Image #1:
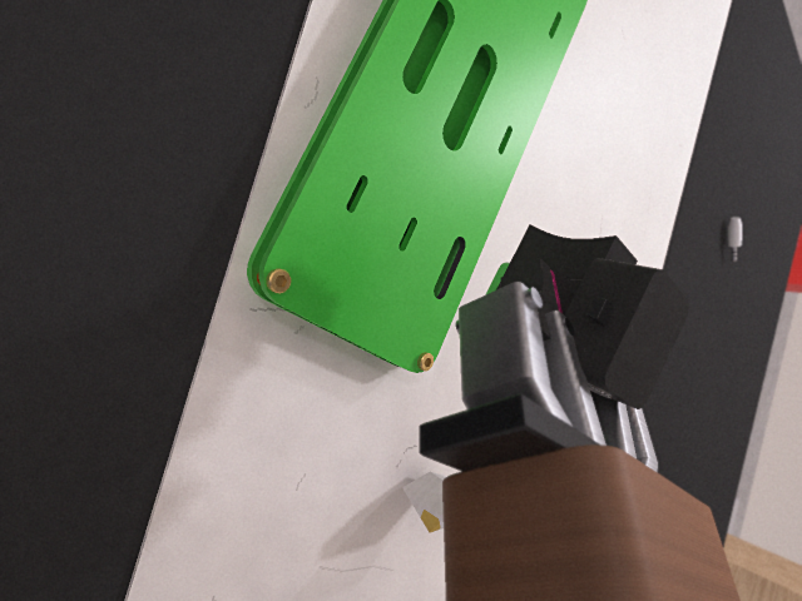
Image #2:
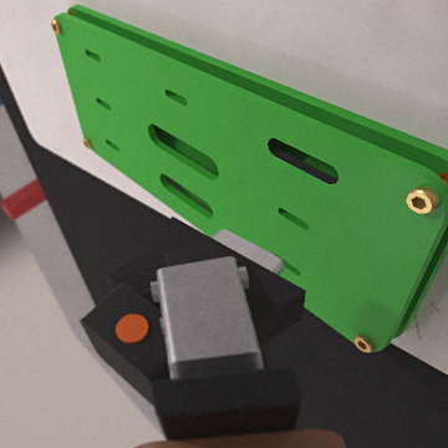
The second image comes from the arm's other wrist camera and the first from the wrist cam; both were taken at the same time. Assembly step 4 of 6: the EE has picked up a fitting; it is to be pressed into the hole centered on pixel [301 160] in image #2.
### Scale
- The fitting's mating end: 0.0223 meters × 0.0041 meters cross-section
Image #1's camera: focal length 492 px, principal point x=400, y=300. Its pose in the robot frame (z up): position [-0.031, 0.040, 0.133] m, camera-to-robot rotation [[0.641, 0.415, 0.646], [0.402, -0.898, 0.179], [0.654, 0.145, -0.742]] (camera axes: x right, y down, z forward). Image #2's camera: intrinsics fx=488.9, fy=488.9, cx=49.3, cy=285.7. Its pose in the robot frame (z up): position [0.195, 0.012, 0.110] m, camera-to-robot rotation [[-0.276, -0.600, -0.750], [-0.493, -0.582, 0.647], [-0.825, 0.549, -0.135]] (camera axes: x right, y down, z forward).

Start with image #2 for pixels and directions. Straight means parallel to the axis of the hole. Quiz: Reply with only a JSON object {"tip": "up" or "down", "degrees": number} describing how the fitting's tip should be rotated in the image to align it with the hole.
{"tip": "down", "degrees": 7}

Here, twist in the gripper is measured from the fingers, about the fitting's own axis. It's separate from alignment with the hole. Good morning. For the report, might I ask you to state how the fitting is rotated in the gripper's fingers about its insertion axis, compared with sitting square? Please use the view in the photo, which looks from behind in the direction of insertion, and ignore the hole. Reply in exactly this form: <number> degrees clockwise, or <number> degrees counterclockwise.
2 degrees counterclockwise

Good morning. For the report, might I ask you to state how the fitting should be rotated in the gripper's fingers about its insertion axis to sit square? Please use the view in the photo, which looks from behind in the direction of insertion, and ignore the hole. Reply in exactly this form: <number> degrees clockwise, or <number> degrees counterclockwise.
2 degrees clockwise

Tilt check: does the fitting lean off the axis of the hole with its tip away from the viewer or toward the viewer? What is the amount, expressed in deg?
1° away

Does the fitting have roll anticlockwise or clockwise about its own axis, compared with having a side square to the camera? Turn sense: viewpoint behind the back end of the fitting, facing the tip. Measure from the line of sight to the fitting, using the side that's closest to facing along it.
Anticlockwise

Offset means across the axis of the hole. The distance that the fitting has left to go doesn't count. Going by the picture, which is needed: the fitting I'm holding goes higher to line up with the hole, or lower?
higher
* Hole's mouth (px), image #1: x=450, y=267
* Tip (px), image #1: x=490, y=293
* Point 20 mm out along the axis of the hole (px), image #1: x=493, y=273
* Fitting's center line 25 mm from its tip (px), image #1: x=557, y=314
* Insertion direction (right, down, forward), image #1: [-0.65, -0.14, 0.74]
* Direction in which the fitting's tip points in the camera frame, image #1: [-0.57, -0.23, 0.79]
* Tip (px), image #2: x=251, y=247
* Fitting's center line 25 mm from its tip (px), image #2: x=189, y=305
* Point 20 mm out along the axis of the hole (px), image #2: x=248, y=196
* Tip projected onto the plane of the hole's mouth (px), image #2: x=326, y=195
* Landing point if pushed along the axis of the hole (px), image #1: x=426, y=283

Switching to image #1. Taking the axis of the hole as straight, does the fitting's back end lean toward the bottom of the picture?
Yes

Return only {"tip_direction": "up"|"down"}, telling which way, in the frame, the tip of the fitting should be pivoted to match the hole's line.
{"tip_direction": "down"}
